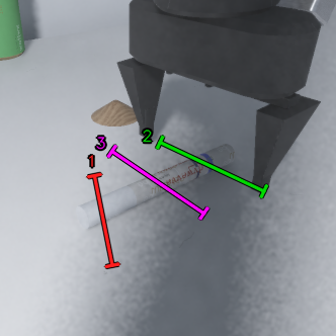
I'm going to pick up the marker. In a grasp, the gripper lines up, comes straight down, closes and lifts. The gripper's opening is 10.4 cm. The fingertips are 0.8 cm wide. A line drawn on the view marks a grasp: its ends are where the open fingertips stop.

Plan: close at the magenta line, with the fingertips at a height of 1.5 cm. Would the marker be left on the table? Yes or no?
Yes
